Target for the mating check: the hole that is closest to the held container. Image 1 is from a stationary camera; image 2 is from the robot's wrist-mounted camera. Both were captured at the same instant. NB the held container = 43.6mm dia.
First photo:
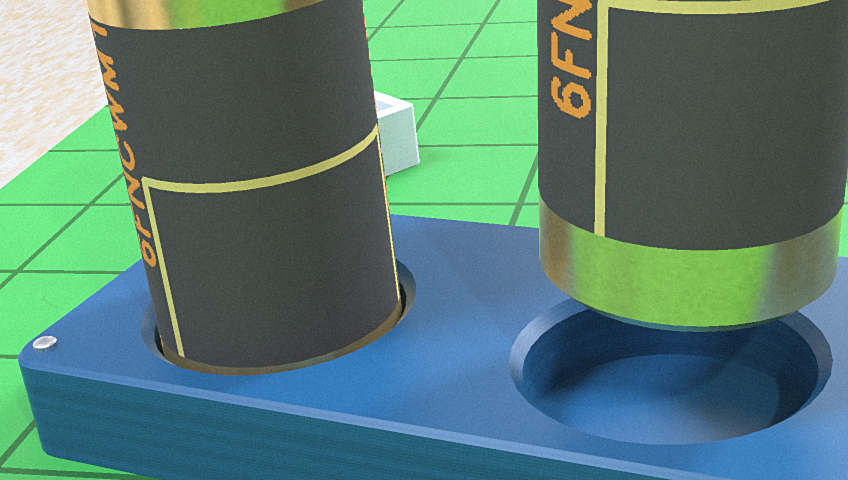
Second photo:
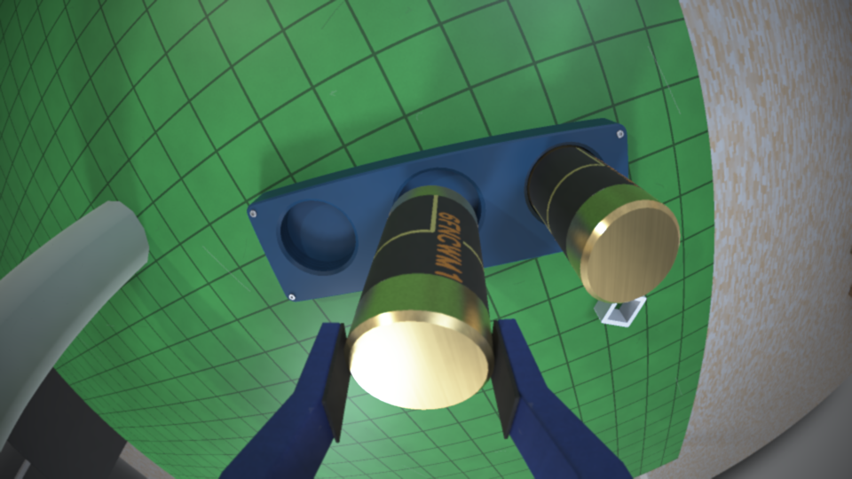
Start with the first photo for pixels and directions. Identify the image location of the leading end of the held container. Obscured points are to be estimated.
(684, 266)
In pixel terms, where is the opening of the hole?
(666, 353)
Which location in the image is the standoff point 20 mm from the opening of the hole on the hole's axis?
(663, 239)
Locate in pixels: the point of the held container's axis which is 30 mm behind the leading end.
(693, 75)
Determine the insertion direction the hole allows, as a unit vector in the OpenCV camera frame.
[0.11, 0.90, 0.42]
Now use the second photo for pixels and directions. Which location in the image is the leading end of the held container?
(432, 225)
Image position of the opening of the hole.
(438, 212)
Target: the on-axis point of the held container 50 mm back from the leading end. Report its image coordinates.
(426, 288)
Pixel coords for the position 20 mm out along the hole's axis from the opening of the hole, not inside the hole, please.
(439, 229)
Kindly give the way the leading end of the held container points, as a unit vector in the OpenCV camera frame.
[0.06, -0.49, 0.87]
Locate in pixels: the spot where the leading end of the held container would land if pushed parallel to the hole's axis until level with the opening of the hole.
(432, 212)
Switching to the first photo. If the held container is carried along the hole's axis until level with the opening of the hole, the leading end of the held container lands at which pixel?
(686, 359)
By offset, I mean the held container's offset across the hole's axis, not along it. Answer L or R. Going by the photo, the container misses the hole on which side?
R
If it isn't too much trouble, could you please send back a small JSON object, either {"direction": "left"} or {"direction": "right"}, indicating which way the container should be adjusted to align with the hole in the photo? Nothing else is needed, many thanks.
{"direction": "left"}
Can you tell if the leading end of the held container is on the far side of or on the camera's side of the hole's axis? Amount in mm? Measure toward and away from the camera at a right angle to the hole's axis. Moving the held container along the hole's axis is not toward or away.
Camera's side, 1.7 mm
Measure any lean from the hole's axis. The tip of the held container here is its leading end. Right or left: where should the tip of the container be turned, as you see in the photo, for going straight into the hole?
right
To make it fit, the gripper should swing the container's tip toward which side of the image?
Right
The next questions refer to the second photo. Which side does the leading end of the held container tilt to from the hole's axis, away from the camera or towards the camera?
Towards
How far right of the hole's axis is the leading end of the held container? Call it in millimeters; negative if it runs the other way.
-3.5
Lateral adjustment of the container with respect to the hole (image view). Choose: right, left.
Right
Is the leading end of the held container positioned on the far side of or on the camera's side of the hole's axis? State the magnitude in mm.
Camera's side, 0.2 mm
